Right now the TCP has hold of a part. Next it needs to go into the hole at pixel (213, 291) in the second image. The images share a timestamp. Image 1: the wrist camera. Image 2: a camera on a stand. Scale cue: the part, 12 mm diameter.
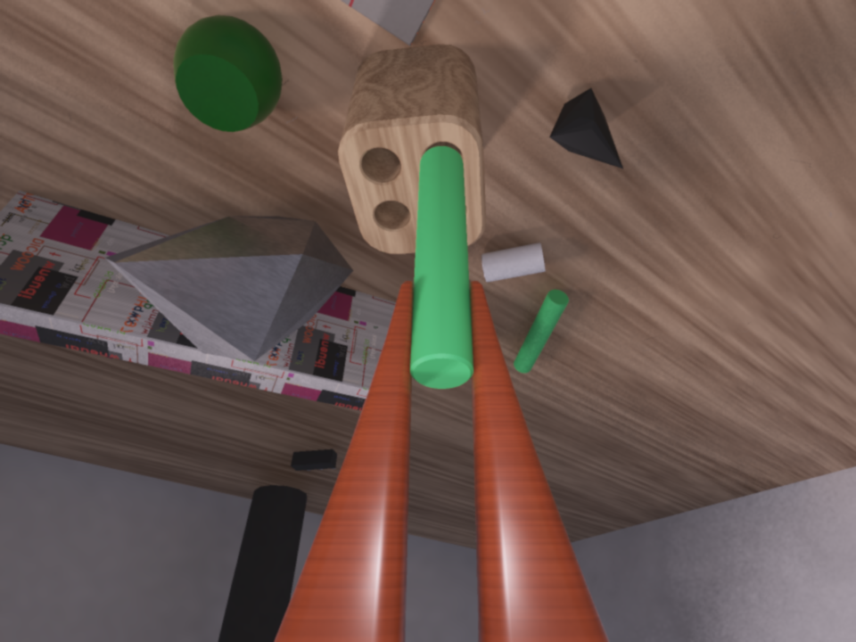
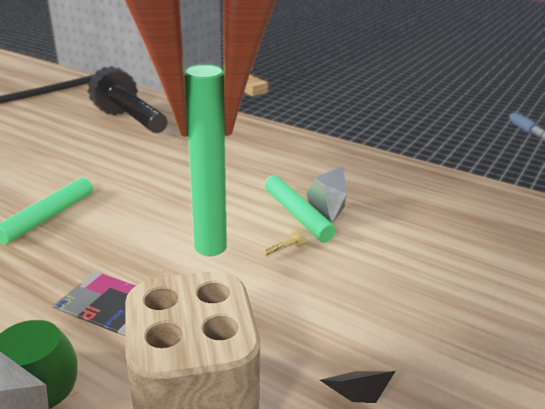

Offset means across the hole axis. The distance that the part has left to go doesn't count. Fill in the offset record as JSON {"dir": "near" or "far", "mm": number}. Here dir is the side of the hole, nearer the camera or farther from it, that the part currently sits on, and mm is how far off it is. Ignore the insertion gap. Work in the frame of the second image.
{"dir": "far", "mm": 8.0}

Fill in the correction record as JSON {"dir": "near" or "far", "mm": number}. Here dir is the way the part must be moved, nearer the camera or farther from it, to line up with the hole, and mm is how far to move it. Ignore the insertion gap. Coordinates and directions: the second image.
{"dir": "near", "mm": 8.0}

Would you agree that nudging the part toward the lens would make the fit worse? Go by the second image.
No
